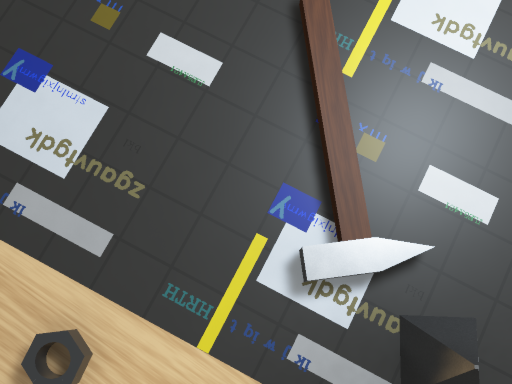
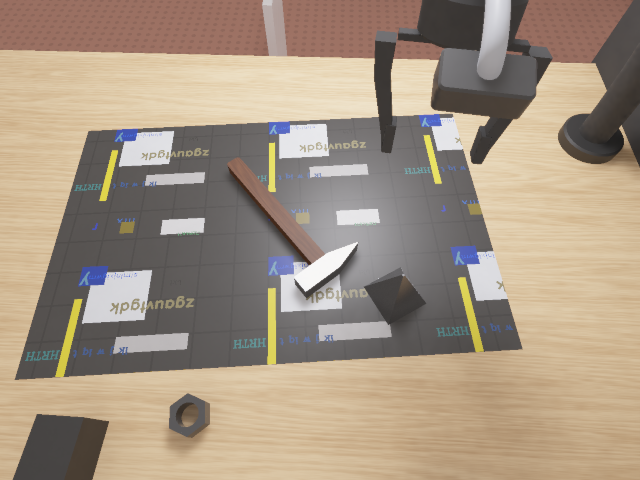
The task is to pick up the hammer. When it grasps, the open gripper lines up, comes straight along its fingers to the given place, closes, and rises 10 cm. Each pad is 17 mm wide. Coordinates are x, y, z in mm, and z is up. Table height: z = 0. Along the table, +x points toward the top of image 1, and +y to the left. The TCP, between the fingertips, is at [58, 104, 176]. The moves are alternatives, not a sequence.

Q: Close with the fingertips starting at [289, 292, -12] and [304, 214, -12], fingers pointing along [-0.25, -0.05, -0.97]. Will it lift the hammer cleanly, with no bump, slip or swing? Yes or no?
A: No

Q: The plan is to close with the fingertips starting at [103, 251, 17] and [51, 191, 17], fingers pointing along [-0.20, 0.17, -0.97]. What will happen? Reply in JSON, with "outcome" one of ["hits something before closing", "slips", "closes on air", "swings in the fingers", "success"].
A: {"outcome": "slips"}

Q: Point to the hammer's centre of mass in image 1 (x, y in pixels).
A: [351, 238]

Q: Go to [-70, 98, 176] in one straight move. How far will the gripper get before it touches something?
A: All the way

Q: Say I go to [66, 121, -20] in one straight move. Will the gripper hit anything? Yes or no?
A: Yes
